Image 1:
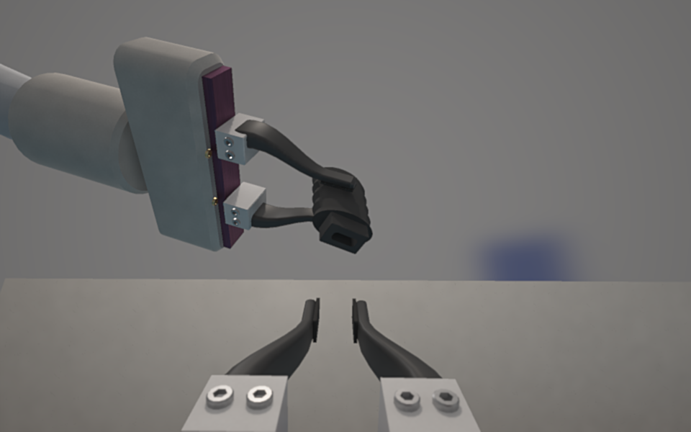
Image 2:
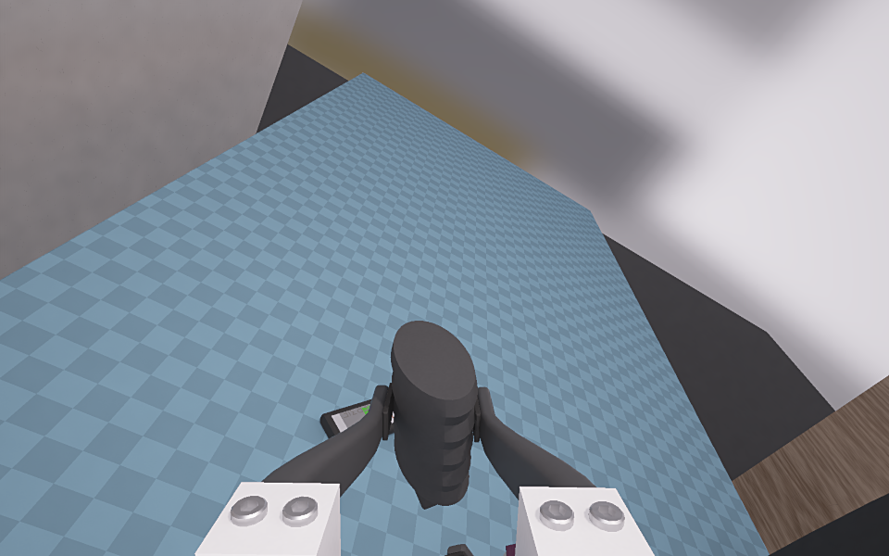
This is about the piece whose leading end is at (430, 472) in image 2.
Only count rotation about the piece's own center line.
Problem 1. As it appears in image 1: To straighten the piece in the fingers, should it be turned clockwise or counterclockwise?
Counterclockwise
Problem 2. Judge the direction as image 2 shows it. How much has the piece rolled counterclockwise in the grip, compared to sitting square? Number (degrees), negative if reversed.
+24
